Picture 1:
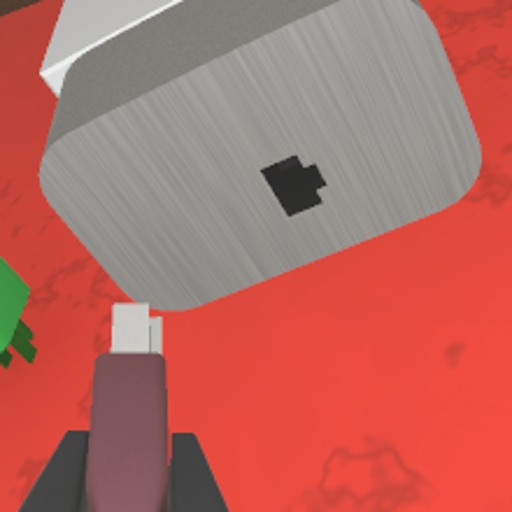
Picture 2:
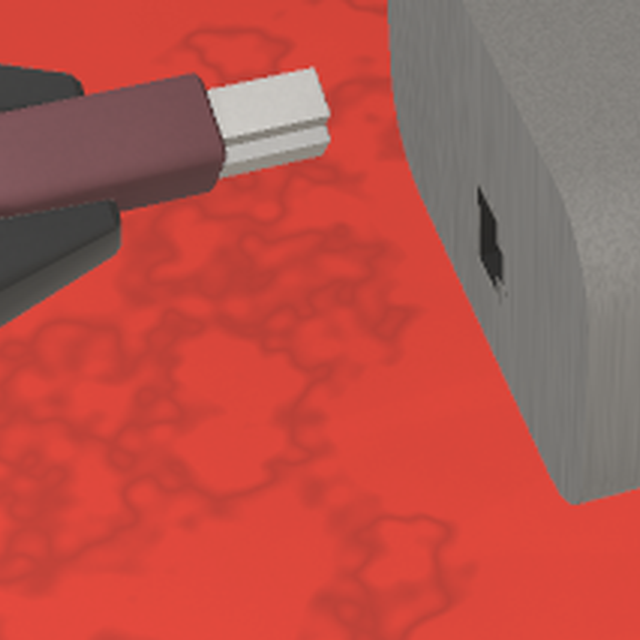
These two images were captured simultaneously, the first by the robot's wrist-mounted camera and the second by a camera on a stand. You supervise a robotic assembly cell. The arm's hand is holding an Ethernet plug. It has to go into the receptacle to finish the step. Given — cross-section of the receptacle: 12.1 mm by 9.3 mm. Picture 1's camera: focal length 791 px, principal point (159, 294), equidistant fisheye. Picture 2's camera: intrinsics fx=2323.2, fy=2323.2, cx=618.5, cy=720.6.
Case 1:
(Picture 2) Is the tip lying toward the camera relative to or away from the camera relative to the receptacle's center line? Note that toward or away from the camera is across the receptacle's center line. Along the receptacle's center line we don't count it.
Away
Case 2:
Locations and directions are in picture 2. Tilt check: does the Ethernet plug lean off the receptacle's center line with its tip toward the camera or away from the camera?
Away
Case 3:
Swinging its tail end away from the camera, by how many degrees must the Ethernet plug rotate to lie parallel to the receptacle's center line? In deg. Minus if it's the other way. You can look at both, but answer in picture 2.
8
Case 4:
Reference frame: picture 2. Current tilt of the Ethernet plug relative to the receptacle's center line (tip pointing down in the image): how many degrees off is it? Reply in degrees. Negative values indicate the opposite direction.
0
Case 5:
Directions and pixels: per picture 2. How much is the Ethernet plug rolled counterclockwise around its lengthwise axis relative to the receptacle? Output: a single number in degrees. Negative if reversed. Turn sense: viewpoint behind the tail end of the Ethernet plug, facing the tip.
-30
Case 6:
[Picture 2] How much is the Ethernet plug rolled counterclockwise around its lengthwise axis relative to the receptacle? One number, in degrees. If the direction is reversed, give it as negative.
-30
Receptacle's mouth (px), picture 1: (292, 186)
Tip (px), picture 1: (132, 327)
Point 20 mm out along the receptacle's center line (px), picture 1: (304, 259)
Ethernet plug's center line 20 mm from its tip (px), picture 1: (130, 400)
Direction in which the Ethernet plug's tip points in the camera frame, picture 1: [-0.01, -0.60, 0.80]
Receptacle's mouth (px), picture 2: (488, 239)
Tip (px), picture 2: (314, 108)
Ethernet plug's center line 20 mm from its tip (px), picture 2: (169, 140)
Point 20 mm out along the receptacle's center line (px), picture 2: (329, 276)
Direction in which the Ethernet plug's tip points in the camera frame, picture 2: [0.89, -0.30, 0.35]
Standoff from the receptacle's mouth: 11.5 mm
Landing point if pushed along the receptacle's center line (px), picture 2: (398, 90)
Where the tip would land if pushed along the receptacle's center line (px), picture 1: (135, 285)
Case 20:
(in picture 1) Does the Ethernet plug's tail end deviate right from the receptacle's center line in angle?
Yes
